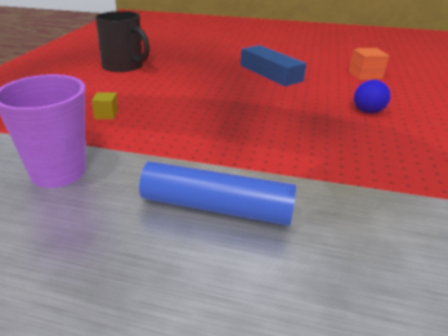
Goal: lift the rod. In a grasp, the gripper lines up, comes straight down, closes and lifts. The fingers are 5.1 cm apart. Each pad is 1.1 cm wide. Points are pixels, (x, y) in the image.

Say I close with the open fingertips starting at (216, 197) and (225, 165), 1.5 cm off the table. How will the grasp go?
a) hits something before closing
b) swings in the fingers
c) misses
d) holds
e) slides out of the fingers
a
